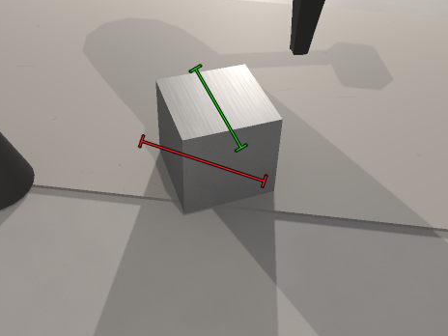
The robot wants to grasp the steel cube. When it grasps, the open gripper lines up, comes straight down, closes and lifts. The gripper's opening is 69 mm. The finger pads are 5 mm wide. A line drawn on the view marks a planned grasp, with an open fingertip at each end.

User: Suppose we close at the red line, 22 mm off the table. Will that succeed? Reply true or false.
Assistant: false
